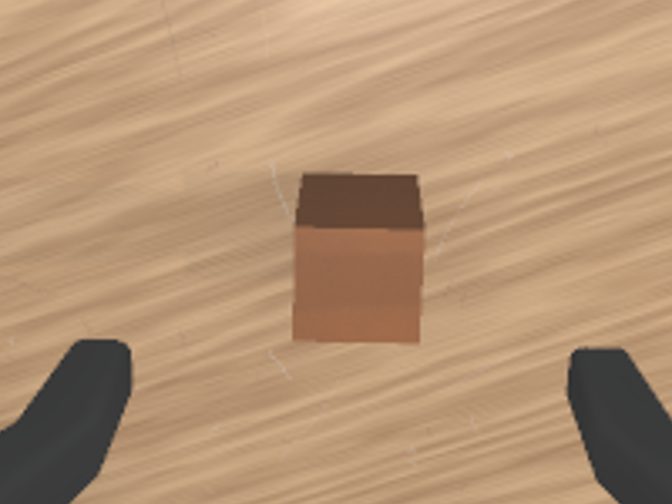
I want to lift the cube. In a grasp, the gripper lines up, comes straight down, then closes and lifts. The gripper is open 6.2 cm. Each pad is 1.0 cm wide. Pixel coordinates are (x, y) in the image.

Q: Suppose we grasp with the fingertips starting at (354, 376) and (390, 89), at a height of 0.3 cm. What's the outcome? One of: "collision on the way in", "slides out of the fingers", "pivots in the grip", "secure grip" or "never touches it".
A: secure grip
